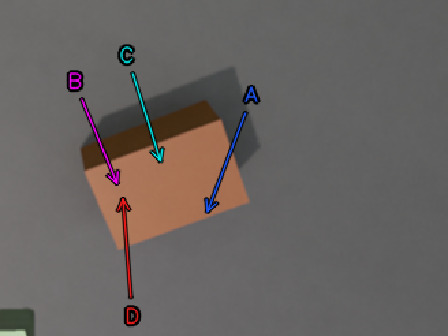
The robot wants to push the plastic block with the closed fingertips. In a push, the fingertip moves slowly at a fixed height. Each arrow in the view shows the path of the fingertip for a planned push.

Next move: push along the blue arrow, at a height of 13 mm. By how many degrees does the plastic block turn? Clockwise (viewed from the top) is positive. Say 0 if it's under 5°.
29
